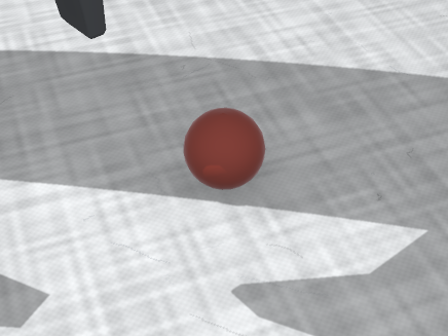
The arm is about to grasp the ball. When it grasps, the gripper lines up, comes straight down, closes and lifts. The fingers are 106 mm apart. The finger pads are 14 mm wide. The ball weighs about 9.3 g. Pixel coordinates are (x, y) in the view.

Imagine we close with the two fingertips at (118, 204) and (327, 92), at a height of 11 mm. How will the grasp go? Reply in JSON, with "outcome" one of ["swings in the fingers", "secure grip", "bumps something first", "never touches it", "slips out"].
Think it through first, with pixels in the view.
Way in: clear.
The fingers overlap it by 20 mm from their tips.
Width at the pads: 30 mm
Once gripped, the pads press on it head-on.
Weight: about 9.3 g
Center of mass: (224, 148), 5 mm horizontally from the middle of where it's gripped
The pads can hold that.
Answer: {"outcome": "secure grip"}
